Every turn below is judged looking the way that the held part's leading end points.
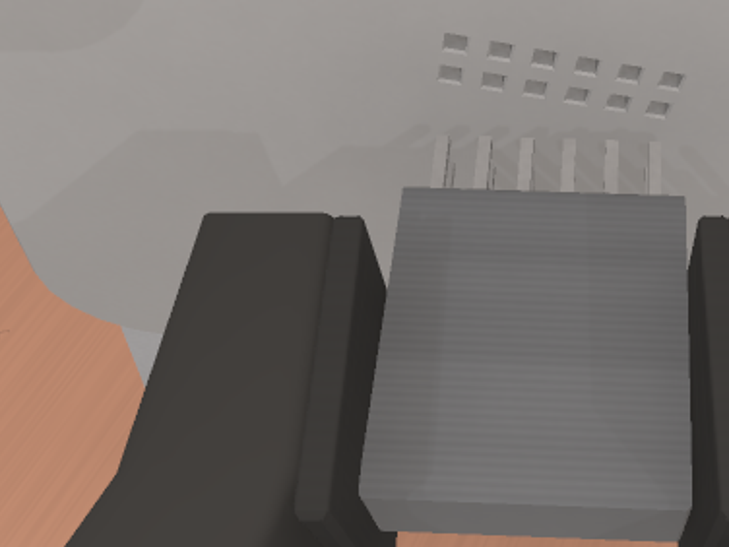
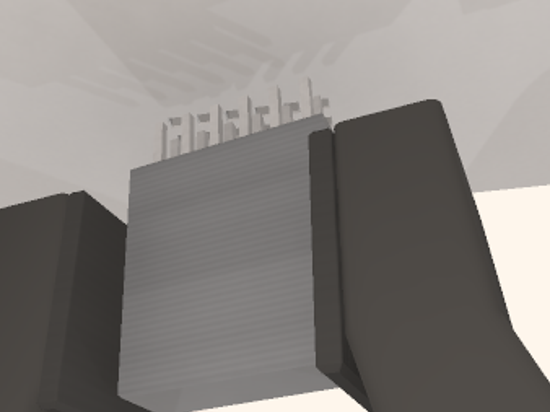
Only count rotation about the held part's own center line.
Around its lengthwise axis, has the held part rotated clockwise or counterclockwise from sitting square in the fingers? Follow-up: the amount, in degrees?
0°
